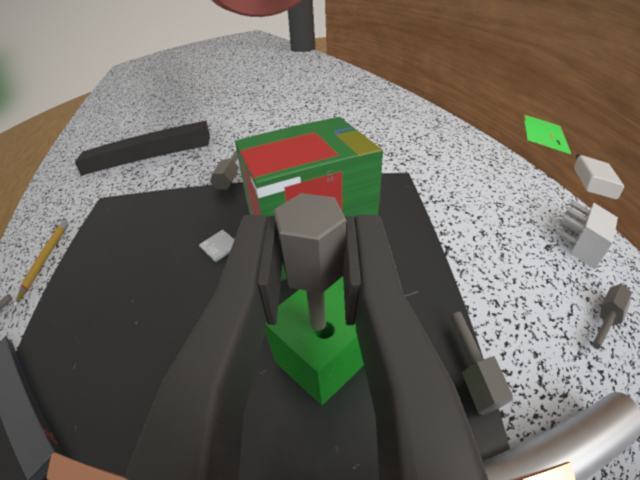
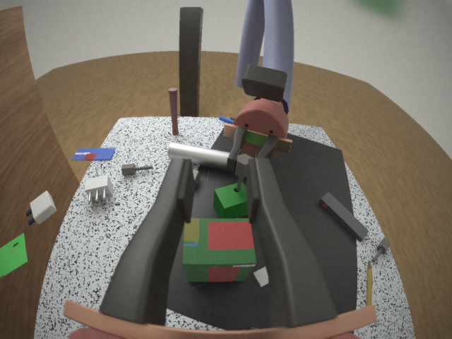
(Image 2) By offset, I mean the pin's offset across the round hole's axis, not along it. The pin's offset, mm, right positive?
1.9 mm

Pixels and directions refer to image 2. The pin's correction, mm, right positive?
-1.9 mm

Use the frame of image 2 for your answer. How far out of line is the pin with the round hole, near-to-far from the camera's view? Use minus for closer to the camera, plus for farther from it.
-0.9 mm
